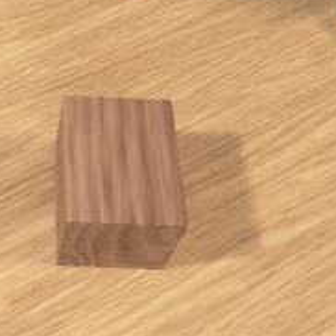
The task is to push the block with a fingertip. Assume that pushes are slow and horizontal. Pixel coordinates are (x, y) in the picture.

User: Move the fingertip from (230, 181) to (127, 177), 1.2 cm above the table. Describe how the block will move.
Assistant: It slides, and turns counterclockwise by about 30° (seen from above).
